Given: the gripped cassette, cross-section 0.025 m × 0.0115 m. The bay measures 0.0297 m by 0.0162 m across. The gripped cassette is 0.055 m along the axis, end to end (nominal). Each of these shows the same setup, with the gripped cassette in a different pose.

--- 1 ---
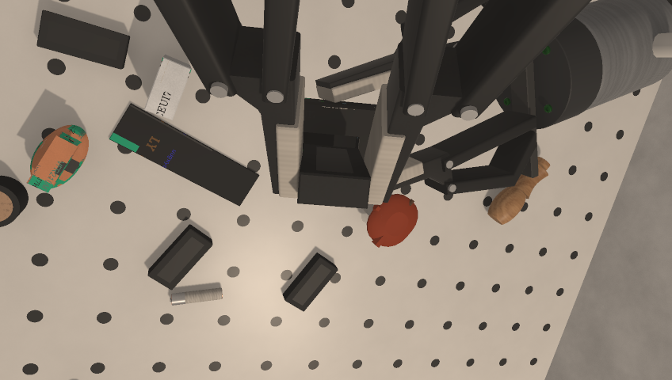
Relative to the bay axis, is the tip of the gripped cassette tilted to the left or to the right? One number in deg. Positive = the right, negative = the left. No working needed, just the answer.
-1

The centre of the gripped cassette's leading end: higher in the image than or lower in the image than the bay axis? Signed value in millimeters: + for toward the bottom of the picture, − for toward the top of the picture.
2

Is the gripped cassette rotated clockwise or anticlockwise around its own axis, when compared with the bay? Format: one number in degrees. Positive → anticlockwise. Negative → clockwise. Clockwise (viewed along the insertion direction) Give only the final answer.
0

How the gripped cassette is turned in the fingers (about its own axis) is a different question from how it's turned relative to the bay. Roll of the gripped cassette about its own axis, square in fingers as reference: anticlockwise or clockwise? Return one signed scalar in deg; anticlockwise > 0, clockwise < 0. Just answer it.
0

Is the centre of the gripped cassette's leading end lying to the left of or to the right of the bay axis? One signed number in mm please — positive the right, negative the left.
1

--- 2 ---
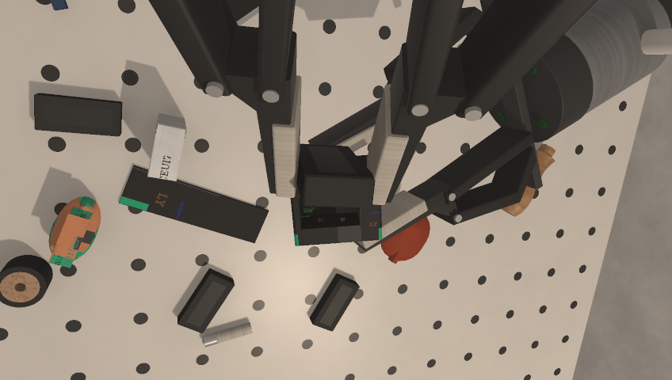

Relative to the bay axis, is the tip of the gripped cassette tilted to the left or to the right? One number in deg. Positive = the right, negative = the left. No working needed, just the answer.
-7

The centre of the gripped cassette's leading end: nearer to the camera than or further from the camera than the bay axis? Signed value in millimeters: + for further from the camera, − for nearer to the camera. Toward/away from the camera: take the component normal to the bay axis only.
-29

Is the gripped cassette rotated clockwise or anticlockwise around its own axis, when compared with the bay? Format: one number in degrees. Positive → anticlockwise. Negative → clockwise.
-8

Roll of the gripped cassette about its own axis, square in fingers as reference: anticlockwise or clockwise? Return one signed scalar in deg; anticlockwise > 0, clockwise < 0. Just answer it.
0

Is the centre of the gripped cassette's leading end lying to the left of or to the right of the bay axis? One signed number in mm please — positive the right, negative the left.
-3

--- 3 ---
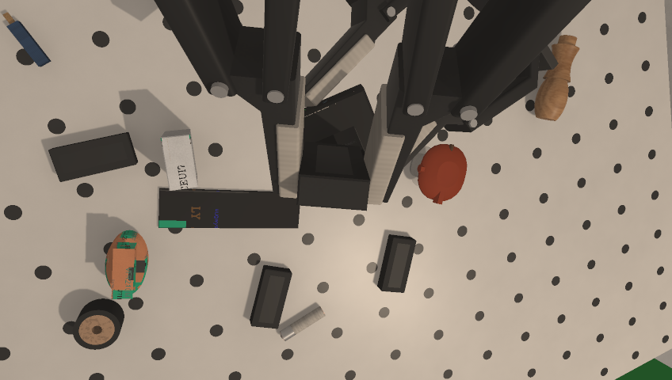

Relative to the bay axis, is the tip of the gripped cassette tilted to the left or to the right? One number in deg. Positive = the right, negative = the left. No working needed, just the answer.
0

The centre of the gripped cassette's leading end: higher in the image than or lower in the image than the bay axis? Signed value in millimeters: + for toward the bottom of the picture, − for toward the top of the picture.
0

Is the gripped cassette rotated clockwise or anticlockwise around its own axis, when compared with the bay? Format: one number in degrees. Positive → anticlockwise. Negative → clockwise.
-28

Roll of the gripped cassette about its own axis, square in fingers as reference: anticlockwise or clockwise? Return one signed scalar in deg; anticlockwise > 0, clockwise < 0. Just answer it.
0

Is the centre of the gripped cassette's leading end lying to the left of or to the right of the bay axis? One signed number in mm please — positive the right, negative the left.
0

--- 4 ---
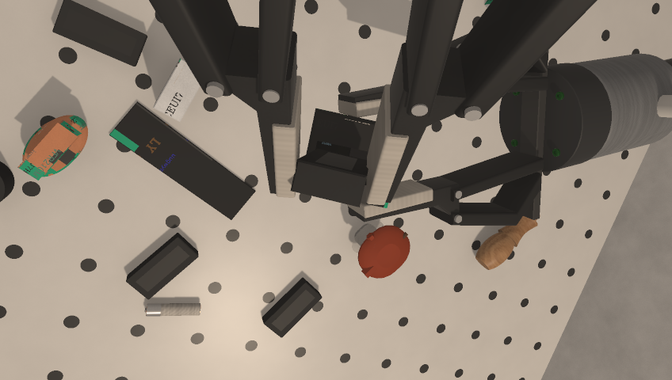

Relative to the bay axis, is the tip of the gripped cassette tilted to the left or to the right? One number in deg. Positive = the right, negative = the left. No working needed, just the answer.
8

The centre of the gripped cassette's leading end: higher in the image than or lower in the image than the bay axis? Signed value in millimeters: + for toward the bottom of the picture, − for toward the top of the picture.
0

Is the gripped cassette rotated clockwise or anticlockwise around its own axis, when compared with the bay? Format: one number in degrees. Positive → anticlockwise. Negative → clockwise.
0

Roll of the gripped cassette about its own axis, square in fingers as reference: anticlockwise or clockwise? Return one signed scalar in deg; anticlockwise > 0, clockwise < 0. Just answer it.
-8

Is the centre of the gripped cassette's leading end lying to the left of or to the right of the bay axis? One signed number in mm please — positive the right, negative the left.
-2

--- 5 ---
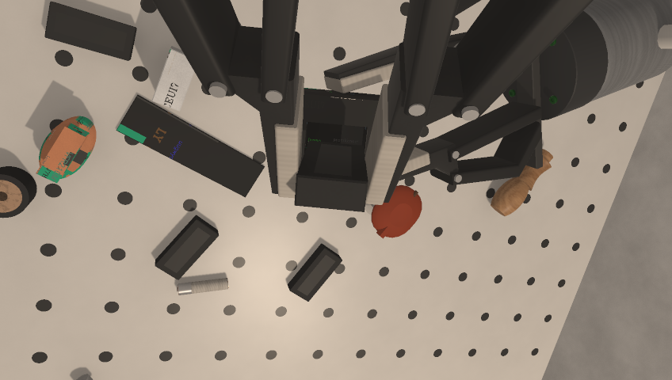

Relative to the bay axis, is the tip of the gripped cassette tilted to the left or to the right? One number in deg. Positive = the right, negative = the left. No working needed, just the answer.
3

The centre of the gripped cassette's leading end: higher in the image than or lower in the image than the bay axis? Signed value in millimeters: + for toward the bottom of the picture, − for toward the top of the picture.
4

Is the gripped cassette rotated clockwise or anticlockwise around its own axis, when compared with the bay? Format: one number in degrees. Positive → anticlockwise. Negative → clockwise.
0

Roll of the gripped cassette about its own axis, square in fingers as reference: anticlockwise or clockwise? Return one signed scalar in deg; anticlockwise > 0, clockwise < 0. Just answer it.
0

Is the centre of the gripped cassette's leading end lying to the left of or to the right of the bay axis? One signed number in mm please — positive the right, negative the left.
0

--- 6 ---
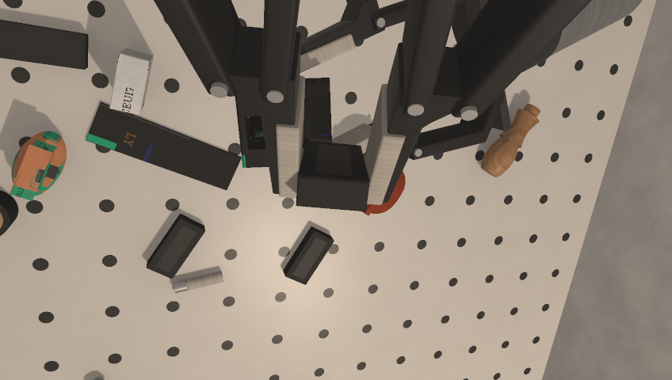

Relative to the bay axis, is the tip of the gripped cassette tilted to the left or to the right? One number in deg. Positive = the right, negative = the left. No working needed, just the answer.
1

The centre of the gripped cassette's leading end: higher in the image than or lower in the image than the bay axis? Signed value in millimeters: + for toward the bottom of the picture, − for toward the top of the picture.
8

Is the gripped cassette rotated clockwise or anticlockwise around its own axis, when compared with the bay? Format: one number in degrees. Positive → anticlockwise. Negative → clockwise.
-7

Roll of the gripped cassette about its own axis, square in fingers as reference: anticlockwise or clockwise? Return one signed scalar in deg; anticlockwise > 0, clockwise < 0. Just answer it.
0

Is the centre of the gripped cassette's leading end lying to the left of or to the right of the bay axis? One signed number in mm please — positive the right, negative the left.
26

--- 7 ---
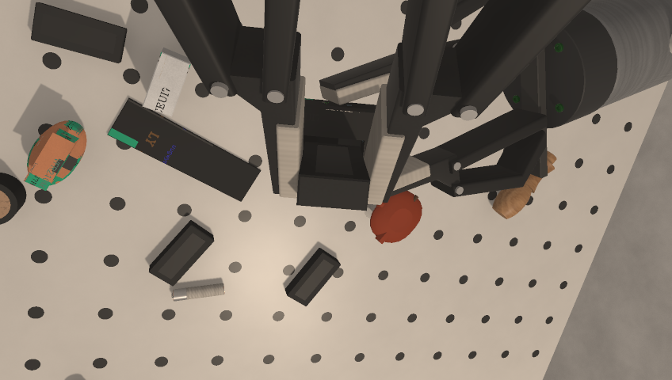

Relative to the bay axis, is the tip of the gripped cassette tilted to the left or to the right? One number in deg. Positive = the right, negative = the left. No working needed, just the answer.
0

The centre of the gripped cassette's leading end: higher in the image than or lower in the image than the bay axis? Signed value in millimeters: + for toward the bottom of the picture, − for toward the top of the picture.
0

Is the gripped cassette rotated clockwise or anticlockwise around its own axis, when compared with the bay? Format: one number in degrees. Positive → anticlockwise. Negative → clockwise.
0

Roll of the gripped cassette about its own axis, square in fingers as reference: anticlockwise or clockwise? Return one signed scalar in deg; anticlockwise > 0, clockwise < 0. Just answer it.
0

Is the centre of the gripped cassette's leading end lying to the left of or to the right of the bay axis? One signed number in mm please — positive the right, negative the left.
0

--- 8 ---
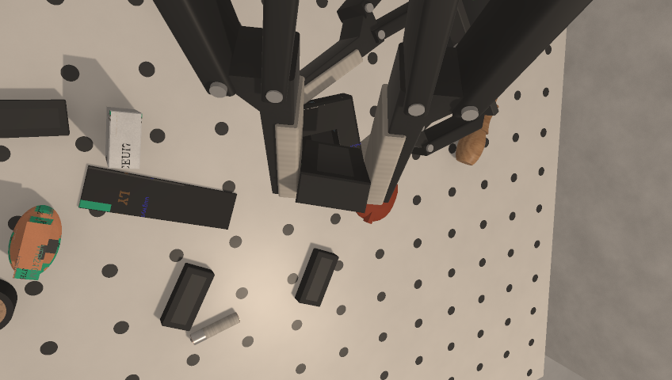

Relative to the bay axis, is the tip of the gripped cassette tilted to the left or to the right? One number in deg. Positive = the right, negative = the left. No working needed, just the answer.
10

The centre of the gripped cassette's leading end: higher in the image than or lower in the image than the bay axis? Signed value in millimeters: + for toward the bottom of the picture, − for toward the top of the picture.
-1

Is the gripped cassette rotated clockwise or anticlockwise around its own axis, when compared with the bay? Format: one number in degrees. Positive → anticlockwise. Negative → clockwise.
-21

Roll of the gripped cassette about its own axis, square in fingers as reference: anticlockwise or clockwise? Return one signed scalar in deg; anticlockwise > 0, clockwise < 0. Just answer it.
-5

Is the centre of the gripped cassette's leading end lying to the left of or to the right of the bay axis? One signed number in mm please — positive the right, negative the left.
7
